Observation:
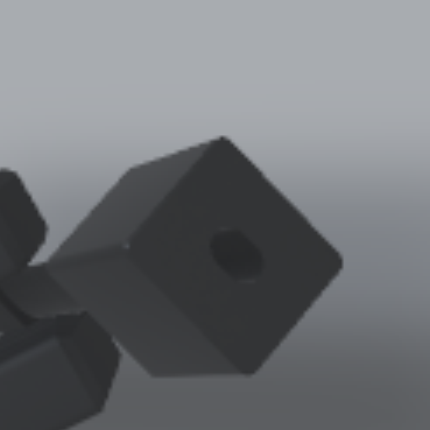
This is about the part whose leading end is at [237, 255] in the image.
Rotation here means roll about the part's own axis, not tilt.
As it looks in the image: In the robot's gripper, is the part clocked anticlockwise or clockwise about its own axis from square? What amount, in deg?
16° anticlockwise

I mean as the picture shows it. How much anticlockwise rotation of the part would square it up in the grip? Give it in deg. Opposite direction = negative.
-16

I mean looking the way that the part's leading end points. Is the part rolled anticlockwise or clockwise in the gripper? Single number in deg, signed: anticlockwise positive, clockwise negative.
-16

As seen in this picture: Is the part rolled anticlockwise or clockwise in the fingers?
anticlockwise
